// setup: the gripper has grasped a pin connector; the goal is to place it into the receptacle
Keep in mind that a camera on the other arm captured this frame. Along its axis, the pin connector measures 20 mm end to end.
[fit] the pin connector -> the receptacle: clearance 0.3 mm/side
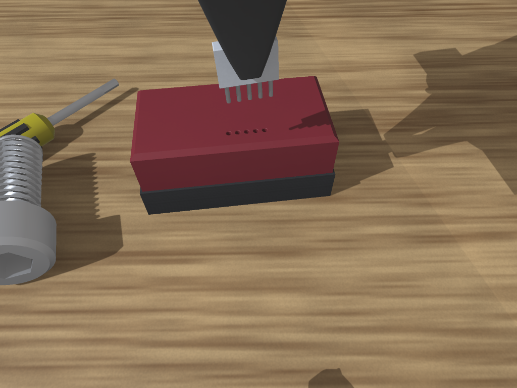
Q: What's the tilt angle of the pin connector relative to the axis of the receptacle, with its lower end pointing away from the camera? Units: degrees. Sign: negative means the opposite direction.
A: 0.0

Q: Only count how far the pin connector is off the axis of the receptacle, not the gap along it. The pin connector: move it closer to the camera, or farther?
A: Farther

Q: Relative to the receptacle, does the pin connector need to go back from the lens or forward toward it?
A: Back from the lens, 8.5 mm.

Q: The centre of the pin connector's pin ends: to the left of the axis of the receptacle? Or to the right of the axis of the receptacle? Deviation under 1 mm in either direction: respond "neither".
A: right

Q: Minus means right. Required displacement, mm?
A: 1.6 mm

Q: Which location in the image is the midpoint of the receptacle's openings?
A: [246, 131]

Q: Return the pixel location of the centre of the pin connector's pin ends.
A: [249, 98]

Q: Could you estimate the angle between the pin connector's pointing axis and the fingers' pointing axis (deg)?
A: 0.0

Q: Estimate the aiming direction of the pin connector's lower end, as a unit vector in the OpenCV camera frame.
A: [0.06, 0.60, 0.80]

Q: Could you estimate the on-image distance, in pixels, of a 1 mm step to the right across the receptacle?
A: 2.6

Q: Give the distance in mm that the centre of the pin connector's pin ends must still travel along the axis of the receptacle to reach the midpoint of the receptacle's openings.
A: 22.6 mm

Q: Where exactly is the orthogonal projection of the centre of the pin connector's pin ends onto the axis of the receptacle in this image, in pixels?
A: [244, 82]

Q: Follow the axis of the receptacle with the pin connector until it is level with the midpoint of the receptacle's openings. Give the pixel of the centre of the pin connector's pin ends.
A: [251, 147]
